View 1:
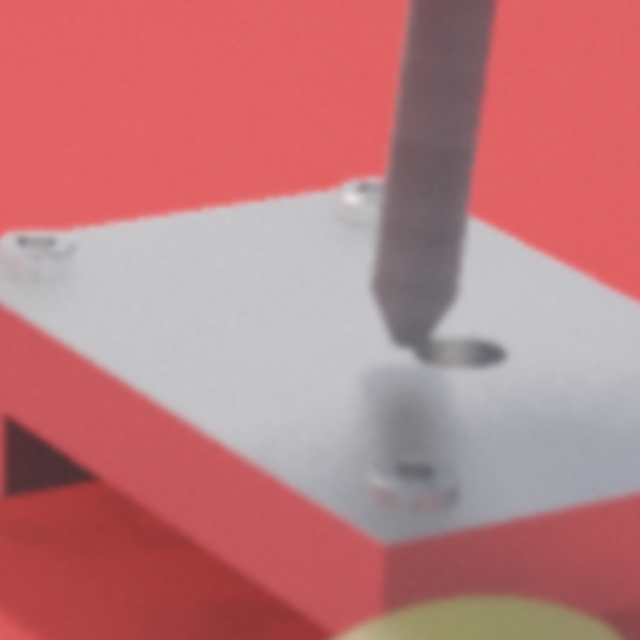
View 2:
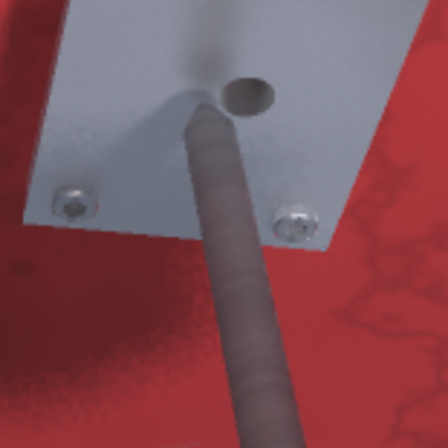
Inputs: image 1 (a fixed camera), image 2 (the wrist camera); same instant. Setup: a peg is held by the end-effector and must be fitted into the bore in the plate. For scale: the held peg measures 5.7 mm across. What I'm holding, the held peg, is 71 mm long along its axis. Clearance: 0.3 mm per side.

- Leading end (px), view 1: (406, 345)
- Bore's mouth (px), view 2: (247, 97)
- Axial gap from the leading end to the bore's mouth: 2 mm
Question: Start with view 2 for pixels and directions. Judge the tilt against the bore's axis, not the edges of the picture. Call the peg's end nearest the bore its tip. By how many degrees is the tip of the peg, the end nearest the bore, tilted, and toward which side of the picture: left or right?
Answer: 7.6° to the left
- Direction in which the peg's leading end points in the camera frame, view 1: [-0.14, 0.97, 0.20]
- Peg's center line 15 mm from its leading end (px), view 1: (437, 117)
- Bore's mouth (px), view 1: (459, 352)
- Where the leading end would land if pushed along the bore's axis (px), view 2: (204, 98)
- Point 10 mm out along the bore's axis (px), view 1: (466, 206)
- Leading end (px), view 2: (204, 108)
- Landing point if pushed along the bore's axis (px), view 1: (405, 368)
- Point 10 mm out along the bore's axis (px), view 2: (251, 166)
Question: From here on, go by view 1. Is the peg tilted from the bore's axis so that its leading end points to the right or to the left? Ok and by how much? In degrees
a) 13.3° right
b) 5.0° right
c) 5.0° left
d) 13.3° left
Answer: c
